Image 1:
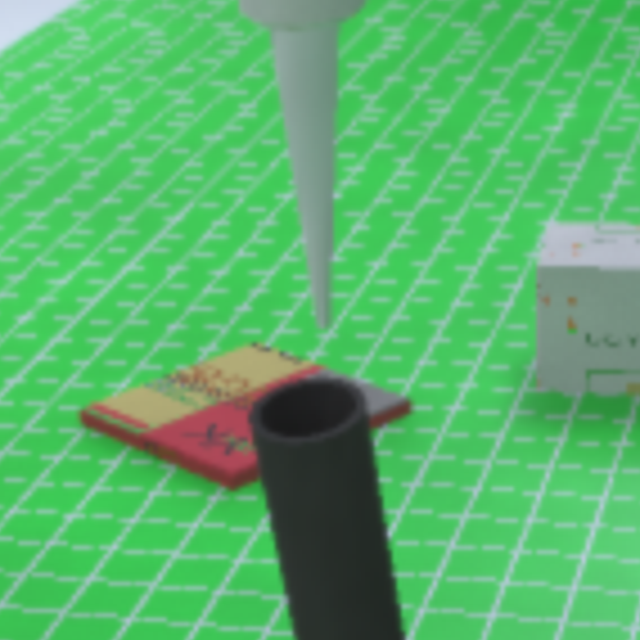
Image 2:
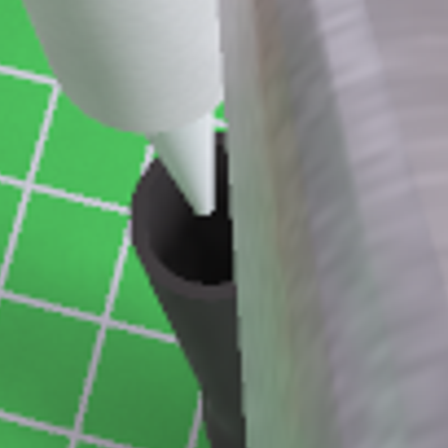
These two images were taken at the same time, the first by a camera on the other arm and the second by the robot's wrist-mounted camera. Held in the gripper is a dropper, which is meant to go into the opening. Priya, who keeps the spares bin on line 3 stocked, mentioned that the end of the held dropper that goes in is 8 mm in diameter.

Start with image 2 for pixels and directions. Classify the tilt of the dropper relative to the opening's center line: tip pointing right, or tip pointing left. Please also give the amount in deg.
1.5 deg left
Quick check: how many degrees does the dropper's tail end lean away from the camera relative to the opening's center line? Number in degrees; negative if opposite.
-6.3
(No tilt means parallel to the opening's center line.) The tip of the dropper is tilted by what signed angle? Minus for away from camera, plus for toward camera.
-6.3°
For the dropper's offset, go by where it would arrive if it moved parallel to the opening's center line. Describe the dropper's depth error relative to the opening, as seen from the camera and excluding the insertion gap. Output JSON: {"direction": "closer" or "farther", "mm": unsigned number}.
{"direction": "closer", "mm": 3.8}
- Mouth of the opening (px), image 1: (307, 409)
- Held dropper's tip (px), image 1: (323, 325)
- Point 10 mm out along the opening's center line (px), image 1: (294, 338)
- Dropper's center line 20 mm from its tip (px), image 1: (313, 165)
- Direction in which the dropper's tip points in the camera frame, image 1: [0.04, 0.80, 0.59]
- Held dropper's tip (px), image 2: (204, 205)
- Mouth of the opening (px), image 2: (214, 213)
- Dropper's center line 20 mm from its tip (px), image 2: (178, 122)
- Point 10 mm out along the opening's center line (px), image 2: (195, 165)
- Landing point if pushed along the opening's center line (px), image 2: (224, 256)
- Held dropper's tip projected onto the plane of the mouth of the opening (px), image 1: (337, 401)
